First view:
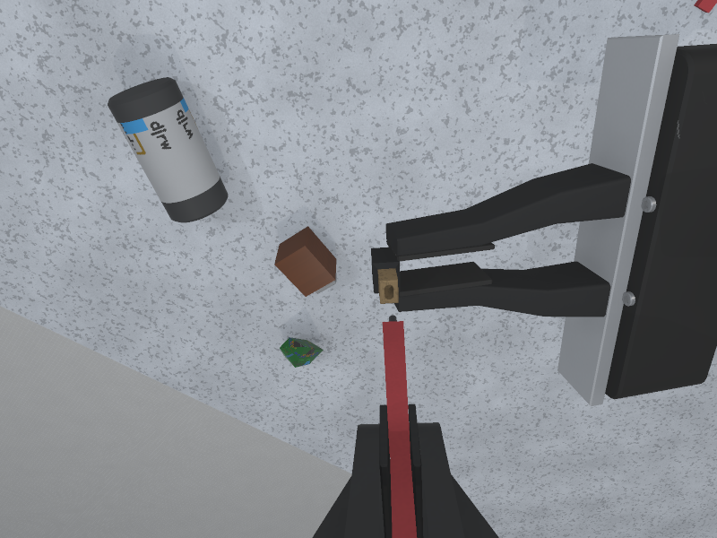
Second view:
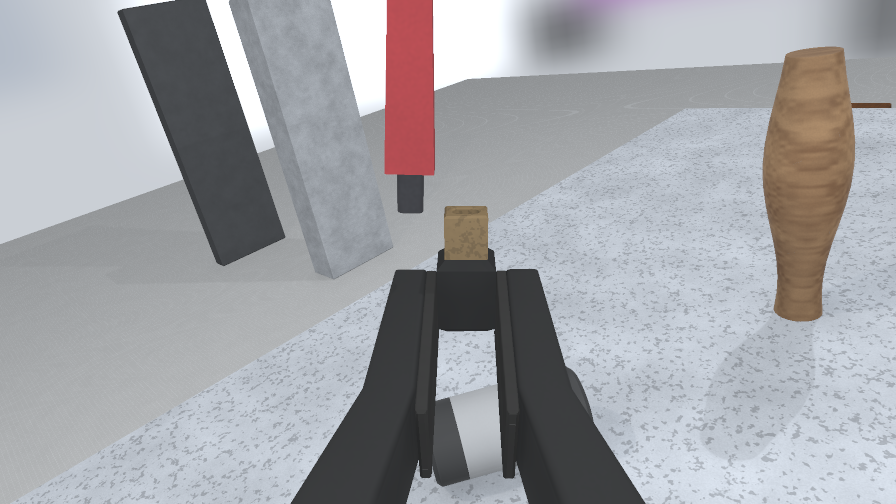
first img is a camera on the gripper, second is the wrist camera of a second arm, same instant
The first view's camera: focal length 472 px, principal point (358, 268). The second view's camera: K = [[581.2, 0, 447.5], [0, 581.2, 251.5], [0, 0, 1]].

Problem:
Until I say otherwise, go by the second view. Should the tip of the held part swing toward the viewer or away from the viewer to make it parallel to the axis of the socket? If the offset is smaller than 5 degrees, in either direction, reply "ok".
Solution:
ok

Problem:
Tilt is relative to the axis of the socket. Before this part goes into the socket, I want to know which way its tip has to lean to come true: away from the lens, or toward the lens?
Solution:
Away from the lens

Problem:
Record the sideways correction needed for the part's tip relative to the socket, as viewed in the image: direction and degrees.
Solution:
Right, 3°

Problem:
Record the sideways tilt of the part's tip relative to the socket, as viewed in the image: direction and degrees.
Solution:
Left, 3°

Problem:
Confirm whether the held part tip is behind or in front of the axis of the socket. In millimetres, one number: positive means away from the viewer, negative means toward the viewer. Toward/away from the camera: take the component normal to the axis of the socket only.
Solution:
-0.3

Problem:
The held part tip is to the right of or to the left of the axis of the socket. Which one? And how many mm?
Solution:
10.0 mm left
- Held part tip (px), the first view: (392, 321)
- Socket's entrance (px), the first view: (389, 292)
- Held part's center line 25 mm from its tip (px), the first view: (395, 368)
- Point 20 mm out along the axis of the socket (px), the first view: (395, 328)
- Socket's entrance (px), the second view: (465, 210)
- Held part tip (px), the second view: (410, 211)
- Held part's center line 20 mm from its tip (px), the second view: (410, 96)
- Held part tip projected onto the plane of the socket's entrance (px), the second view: (410, 212)
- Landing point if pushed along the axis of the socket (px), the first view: (392, 321)

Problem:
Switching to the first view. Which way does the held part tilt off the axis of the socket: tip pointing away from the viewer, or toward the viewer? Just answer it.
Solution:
Away
